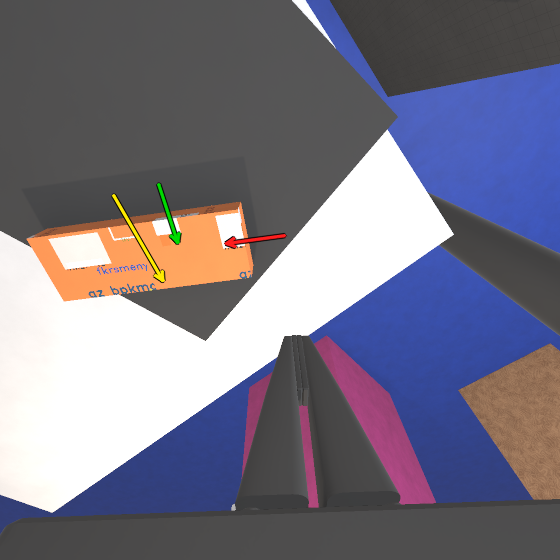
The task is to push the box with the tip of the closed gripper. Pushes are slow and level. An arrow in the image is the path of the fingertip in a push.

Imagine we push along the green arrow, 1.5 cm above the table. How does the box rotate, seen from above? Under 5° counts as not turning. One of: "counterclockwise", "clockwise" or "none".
clockwise

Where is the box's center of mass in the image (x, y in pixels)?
(149, 253)
